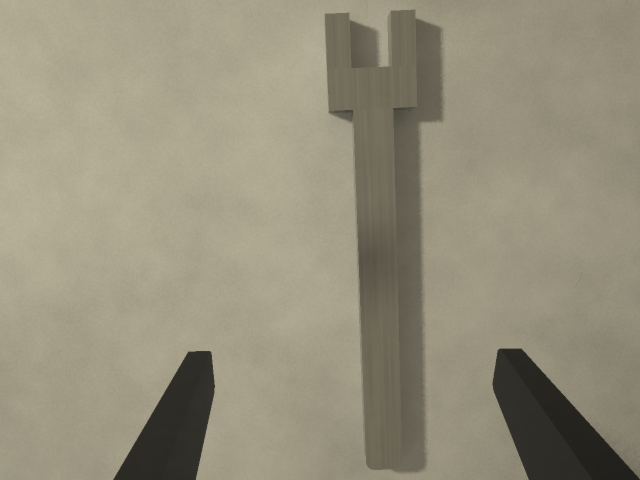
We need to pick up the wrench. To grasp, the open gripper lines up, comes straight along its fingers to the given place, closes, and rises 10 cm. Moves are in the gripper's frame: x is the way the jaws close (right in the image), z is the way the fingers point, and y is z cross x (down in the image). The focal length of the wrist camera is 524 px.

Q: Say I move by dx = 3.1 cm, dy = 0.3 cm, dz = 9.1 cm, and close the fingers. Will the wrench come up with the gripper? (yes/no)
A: yes

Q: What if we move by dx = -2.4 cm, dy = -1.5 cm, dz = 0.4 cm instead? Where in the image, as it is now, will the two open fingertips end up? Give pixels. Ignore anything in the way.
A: [113, 310] and [400, 308]

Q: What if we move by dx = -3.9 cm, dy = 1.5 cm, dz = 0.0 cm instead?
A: [71, 415] and [343, 412]

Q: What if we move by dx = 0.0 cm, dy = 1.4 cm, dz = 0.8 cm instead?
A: [222, 391] and [479, 388]

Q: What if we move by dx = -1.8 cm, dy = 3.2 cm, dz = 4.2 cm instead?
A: [189, 371] and [393, 369]
